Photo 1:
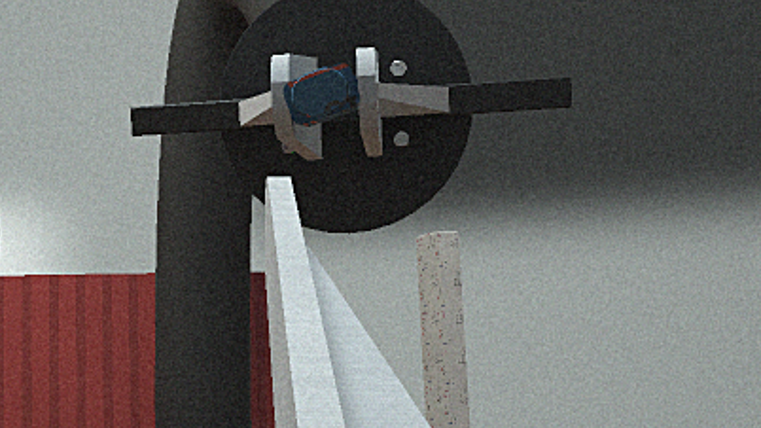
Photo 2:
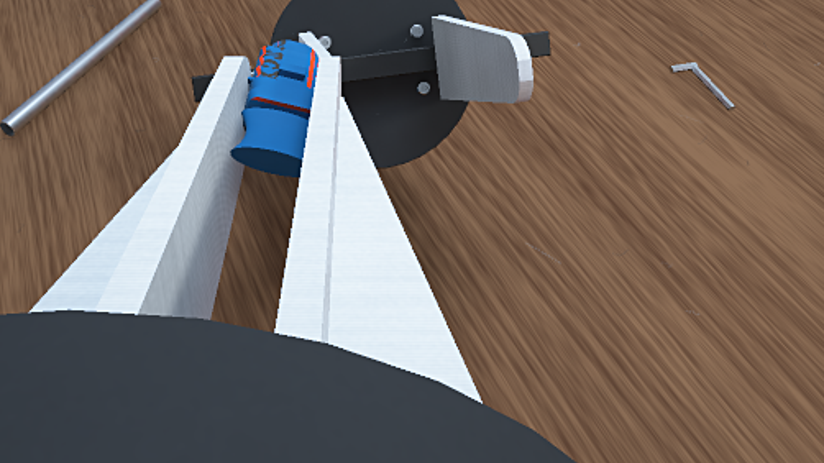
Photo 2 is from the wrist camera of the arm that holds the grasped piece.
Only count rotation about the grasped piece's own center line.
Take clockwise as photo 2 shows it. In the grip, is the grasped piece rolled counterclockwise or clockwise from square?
clockwise
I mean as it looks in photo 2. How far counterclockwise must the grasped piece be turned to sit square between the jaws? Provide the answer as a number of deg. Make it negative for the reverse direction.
16
